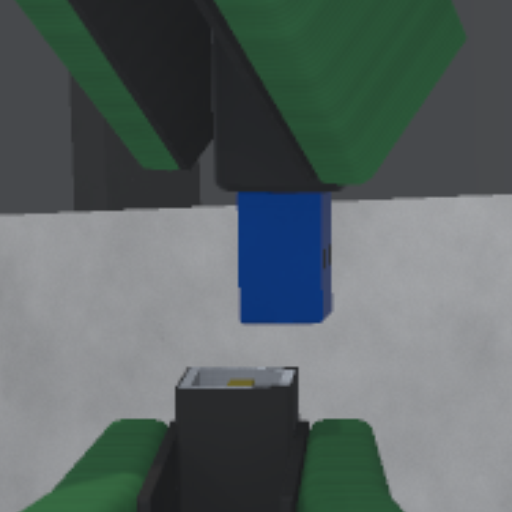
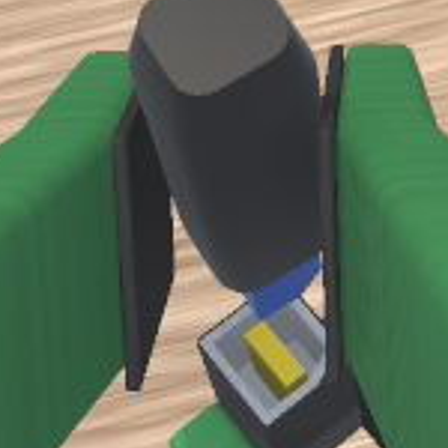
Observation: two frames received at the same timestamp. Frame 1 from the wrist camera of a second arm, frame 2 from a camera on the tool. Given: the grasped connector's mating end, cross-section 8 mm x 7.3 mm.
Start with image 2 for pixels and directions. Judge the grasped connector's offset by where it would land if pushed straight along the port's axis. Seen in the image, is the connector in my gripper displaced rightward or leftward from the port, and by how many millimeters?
Rightward, 1.6 mm

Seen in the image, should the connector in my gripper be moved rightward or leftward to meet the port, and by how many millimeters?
Leftward, 1.6 mm

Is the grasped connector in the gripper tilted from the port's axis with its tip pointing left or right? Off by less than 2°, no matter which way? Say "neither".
neither

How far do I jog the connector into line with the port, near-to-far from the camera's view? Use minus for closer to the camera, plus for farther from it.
-6.3 mm

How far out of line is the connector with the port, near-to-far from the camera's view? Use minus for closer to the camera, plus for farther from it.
+6.3 mm

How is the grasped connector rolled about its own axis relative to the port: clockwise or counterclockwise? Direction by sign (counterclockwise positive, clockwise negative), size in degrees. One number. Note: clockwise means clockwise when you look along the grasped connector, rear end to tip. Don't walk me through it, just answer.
-6
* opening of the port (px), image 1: (238, 377)
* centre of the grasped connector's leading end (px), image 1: (287, 318)
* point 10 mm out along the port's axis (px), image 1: (237, 266)
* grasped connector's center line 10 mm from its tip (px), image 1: (286, 209)
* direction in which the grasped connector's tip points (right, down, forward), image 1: [-0.01, 0.98, 0.18]
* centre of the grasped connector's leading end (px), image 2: (272, 265)
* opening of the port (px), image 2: (274, 350)
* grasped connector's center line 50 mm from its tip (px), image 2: (213, 26)
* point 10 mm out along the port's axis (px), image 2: (265, 316)
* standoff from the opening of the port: 4.6 mm
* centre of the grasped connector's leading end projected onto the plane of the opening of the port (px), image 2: (275, 282)
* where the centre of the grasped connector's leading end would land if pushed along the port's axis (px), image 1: (288, 367)
